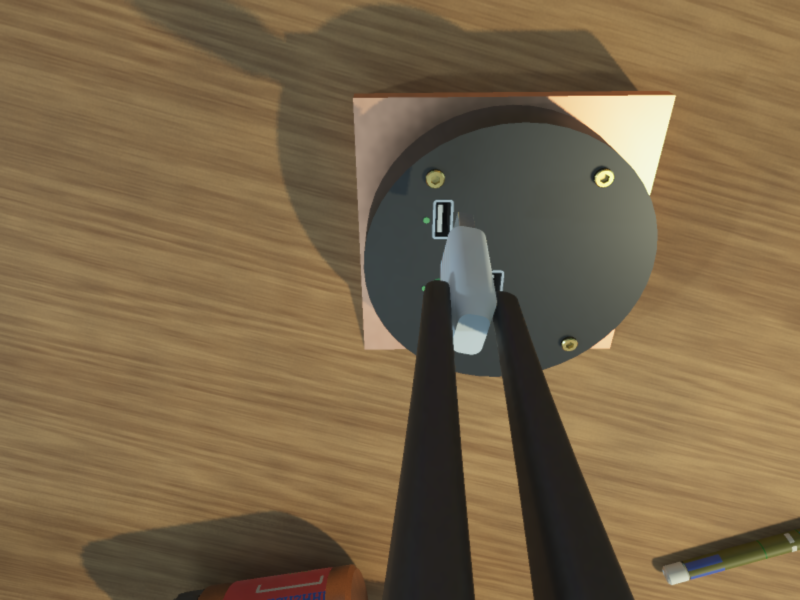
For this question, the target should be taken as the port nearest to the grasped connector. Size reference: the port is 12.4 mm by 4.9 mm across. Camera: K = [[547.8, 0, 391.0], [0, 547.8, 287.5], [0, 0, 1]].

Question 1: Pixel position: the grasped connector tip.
(460, 231)
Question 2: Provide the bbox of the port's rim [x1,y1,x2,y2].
[434, 201, 451, 237]
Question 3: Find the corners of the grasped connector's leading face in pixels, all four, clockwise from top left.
(457, 211), (473, 214), (463, 250), (448, 248)
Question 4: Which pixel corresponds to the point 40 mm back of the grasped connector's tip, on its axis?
(468, 313)
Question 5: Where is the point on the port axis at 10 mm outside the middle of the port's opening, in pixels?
(445, 233)
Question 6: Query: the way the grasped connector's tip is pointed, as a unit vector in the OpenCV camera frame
[0.06, -0.55, 0.83]
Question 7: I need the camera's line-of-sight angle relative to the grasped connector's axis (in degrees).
27.6°
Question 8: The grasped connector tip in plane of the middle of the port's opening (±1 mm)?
no
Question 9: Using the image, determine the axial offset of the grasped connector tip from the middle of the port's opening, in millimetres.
19.8 mm
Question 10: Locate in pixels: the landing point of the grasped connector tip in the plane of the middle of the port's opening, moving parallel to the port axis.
(454, 203)
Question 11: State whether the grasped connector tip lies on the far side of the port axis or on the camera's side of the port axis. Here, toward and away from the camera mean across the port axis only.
camera's side
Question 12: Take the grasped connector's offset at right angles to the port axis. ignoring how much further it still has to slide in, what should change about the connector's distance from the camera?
make it farther
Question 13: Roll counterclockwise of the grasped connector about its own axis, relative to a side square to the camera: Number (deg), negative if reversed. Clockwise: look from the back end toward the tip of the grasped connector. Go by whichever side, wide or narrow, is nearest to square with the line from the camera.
-18.4
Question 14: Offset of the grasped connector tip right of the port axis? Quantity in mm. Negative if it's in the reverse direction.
4.6
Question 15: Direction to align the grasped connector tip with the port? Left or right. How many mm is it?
left, 4.6 mm
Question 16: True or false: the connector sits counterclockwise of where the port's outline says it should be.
False.
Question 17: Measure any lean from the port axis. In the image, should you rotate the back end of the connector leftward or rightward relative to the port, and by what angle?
Rightward, 3.2°
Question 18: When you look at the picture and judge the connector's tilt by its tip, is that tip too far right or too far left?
The tip is too far right.
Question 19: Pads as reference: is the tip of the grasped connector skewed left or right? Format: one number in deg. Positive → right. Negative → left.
0.4
